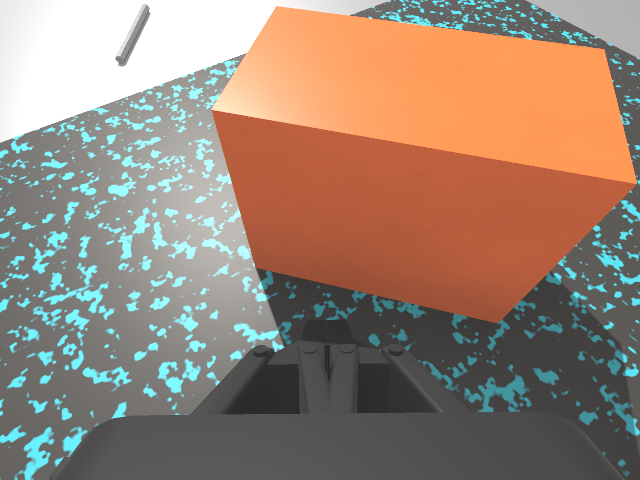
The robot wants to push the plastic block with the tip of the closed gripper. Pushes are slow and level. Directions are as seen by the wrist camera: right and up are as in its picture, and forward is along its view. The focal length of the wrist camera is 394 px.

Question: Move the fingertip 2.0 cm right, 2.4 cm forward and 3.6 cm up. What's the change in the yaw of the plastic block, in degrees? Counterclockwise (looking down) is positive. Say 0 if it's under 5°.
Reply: 0

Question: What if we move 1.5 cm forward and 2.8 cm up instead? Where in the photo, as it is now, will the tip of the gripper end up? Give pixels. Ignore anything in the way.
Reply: [325, 267]

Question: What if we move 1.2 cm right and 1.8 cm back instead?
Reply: [361, 357]
